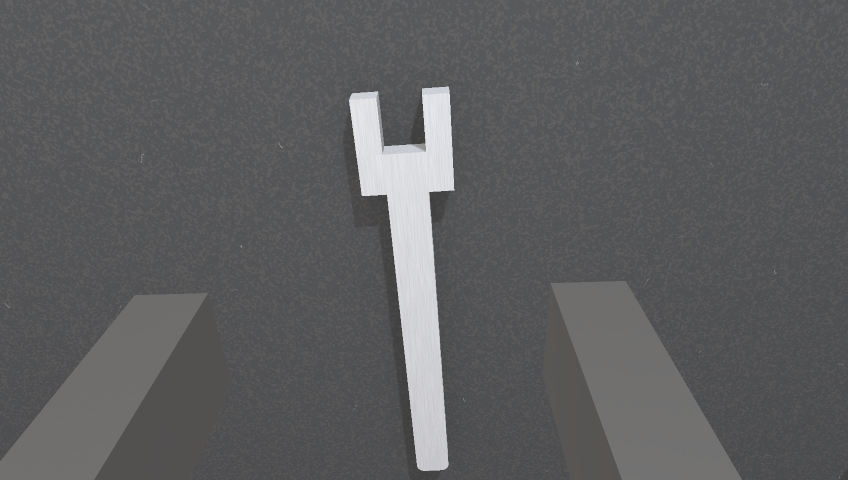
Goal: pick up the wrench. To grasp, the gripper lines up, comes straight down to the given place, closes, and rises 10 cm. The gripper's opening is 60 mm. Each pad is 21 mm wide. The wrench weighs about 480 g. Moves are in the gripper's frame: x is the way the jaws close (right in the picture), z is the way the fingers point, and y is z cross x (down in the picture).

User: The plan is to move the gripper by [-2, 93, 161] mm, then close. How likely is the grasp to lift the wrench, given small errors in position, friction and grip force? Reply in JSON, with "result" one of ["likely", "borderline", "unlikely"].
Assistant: {"result": "likely"}

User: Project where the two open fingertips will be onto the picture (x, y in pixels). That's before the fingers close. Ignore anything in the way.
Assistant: [354, 284] and [469, 281]

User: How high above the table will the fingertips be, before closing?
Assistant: 7 mm

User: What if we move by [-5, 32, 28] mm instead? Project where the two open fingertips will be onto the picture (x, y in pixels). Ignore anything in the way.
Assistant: [262, 367] and [496, 360]
